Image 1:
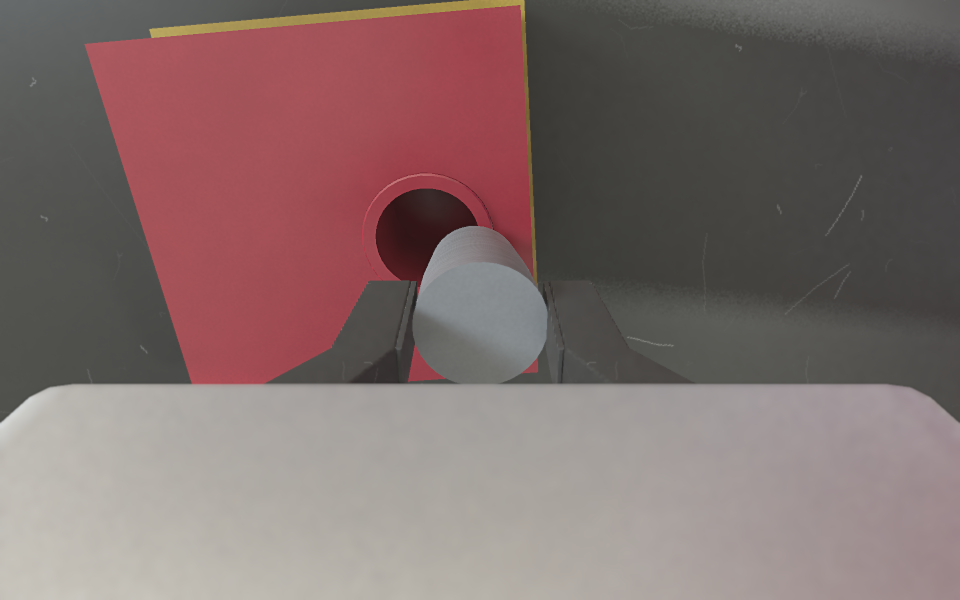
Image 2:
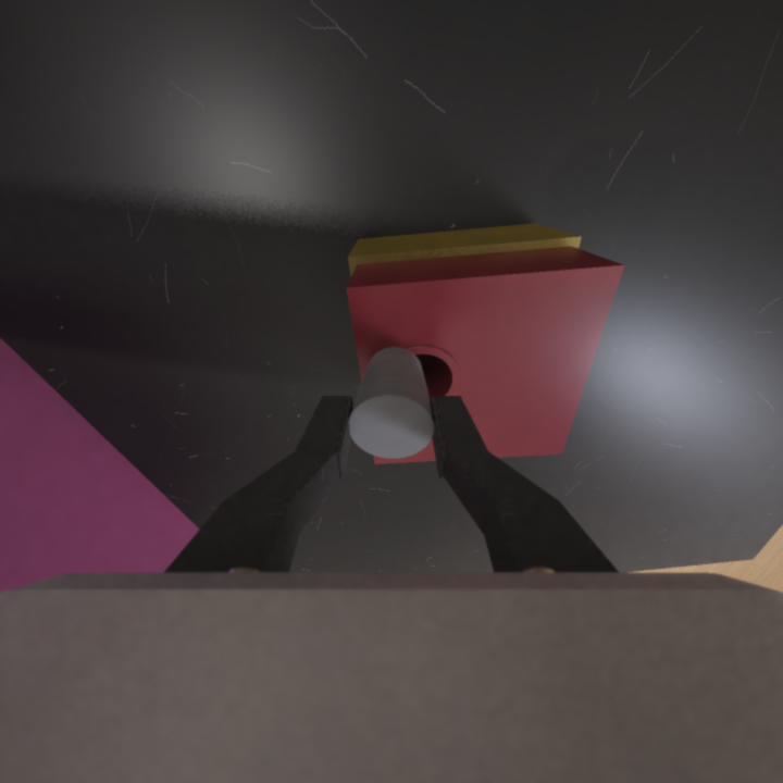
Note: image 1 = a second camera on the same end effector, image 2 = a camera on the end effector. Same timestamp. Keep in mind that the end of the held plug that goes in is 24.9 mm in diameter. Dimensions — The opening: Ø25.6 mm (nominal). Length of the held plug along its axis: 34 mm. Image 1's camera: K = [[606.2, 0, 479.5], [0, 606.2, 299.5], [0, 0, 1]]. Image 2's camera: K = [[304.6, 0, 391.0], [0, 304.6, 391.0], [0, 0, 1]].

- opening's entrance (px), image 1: [427, 239]
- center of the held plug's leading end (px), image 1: [474, 268]
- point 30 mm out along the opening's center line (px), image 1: [416, 286]
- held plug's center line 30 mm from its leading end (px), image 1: [479, 317]
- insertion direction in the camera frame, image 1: [0.00, -0.40, 0.92]
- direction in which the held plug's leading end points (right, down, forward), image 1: [-0.04, -0.38, 0.92]
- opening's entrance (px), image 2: [421, 381]
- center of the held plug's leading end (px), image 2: [394, 370]
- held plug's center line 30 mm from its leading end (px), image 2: [391, 420]
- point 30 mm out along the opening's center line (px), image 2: [429, 429]
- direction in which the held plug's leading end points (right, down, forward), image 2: [0.04, -0.58, 0.81]
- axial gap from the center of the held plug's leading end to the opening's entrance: 2.4 mm
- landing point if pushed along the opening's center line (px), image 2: [394, 367]
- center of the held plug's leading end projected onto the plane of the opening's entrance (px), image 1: [474, 264]
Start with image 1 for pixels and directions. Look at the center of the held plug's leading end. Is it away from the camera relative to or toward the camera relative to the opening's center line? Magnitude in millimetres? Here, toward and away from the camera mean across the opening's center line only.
away, 4.9 mm
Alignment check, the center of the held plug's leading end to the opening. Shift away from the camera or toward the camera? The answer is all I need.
toward
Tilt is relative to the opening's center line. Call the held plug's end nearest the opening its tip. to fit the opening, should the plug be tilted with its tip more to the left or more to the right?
right
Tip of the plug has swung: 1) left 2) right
1
